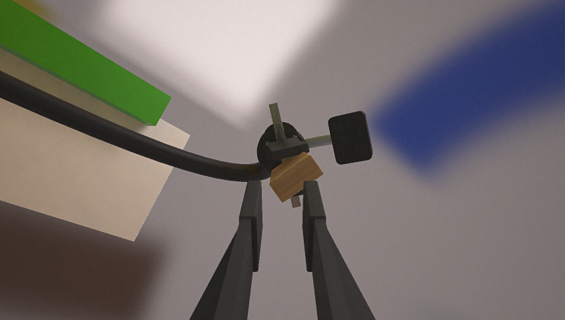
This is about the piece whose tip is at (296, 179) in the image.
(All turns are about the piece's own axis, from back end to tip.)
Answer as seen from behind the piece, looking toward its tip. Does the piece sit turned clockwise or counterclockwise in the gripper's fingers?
Clockwise
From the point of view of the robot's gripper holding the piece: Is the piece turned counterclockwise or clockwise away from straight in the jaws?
Clockwise
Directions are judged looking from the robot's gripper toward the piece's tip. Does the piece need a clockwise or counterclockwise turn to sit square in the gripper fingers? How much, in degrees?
Counterclockwise, 22.4°
